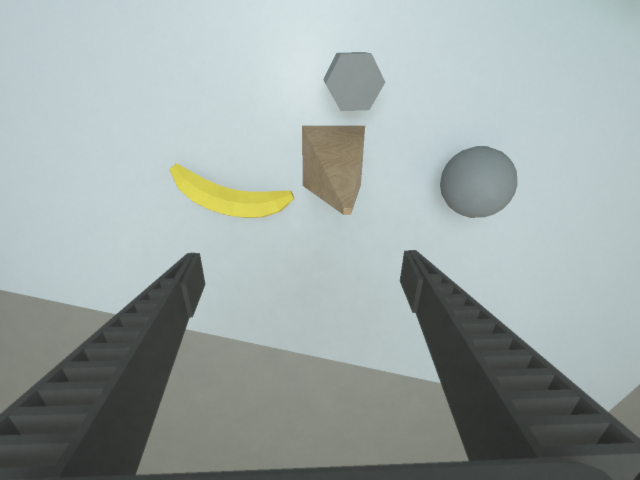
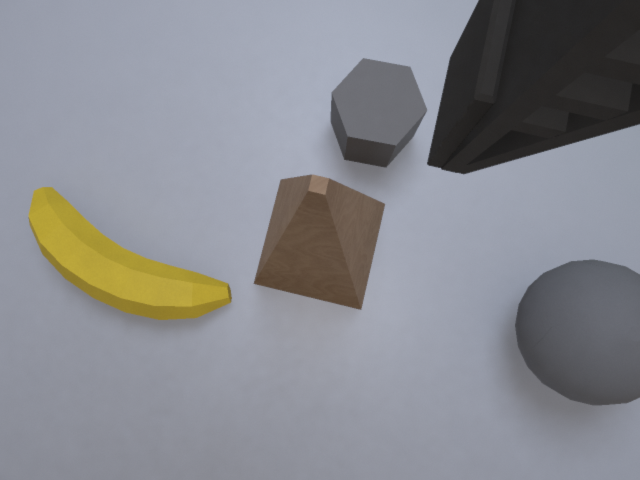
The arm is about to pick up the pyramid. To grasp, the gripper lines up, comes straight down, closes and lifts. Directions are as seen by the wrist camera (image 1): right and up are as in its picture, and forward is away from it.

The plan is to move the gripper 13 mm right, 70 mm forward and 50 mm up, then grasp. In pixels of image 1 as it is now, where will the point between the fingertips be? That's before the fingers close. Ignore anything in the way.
(328, 181)

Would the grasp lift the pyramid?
Yes
